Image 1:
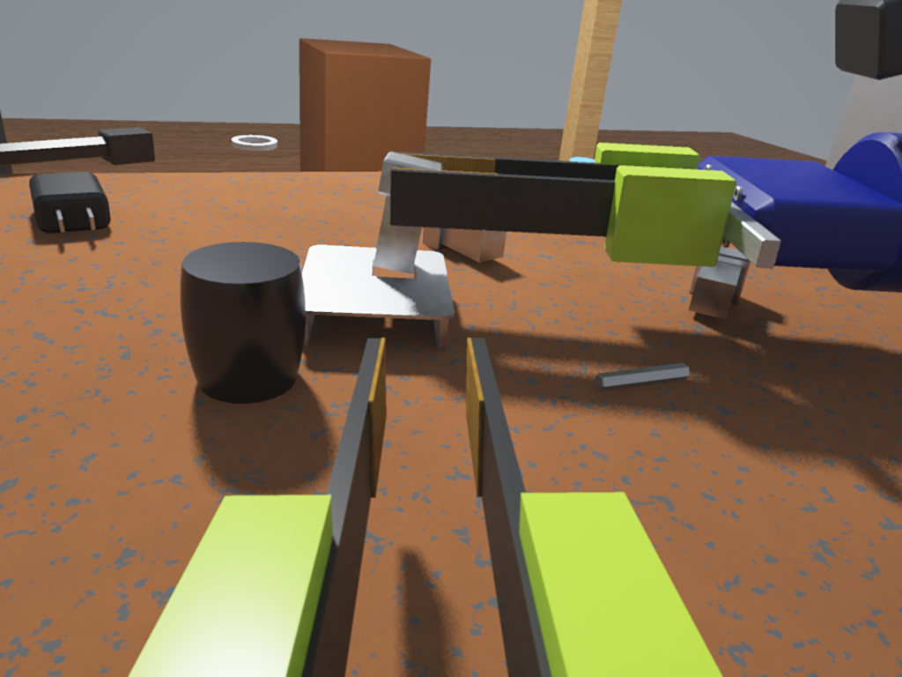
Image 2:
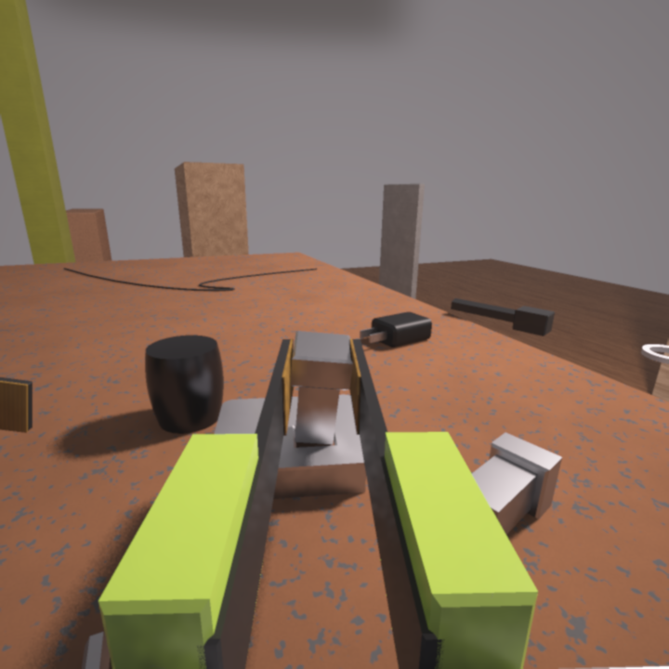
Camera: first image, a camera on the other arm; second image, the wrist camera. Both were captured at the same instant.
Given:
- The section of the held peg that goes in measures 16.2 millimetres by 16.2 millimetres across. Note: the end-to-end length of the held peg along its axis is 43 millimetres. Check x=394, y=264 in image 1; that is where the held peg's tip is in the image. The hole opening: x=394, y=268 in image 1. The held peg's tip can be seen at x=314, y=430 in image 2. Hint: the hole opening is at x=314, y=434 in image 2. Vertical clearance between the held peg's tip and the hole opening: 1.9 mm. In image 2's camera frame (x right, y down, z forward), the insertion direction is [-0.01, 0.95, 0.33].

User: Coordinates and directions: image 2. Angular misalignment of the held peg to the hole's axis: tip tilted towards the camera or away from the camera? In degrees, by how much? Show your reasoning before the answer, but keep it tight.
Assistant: If it were straight, the held peg would be seen about 58° from end-on
It's seen about 50° from end-on
Its top leans 58 - 50 = 8° towards the camera, so its tip points away from the camera
Answer: away, 8°
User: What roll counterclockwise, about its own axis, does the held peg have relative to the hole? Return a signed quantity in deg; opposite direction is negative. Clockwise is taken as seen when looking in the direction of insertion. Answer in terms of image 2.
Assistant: -5
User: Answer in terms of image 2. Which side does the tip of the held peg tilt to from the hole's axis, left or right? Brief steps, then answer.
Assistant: Tip at x=314, y=430
30 mm back along its center line: x=320, y=372
If it were straight, that would be at x=313, y=367
The difference has a component of 6.2 px right
At about 2.44 px/mm, that's 6.2 / 2.44 = 2.5 mm
Its top leans asin(2.5 / 30) = 5° that way, so its tip points left
Answer: left
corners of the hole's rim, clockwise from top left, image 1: x=374, y=260, x=413, y=262, x=414, y=277, x=373, y=275
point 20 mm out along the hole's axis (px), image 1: x=396, y=222
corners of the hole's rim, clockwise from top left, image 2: x=294, y=425, x=330, y=423, x=335, y=444, x=295, y=446
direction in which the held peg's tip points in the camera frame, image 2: [-0.10, 0.89, 0.44]
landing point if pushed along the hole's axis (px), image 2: x=314, y=434
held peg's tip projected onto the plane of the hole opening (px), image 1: x=393, y=268
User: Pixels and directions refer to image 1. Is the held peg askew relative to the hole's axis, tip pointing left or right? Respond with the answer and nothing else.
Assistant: left
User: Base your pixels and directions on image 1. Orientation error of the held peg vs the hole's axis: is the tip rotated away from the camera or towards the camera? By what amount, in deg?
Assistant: towards, 5°
